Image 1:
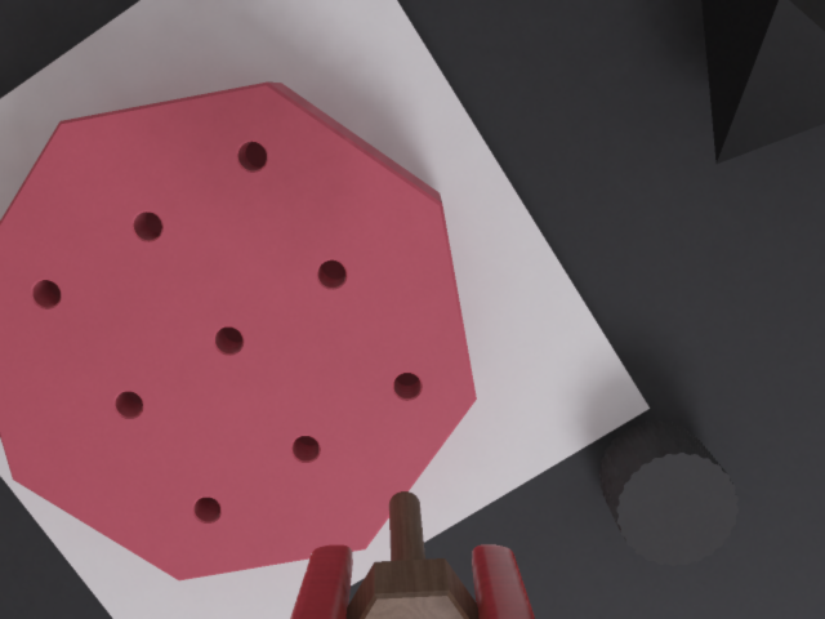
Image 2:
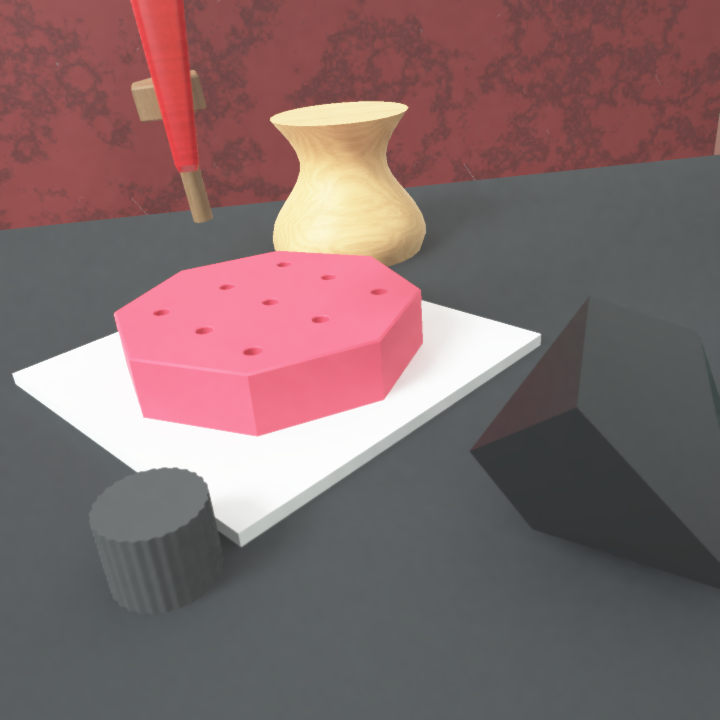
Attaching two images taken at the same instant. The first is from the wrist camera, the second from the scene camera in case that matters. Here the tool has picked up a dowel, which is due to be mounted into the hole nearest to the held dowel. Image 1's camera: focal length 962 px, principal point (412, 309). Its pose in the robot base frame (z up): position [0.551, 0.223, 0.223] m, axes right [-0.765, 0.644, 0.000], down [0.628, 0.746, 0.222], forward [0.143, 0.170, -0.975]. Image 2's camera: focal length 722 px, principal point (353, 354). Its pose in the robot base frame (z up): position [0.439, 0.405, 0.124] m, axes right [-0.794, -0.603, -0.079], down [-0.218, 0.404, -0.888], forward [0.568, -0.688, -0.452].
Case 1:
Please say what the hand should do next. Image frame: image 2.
Tilt the dowel's rear end 5 degrees right and 2 degrees to the far side, pivoting on its tip. Move the dowel 7.8 mm right. Then slide it straight in.
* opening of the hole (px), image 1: (407, 386)
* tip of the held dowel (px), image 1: (404, 505)
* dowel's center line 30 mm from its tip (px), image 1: (411, 612)
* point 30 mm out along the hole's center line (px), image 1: (406, 435)
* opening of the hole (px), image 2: (253, 350)
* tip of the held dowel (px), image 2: (203, 219)
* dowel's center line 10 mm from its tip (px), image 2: (193, 184)
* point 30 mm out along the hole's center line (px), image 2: (238, 259)
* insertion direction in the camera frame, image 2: [0.08, 0.89, 0.45]
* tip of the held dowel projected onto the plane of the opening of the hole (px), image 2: (227, 354)
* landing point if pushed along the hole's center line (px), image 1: (406, 421)
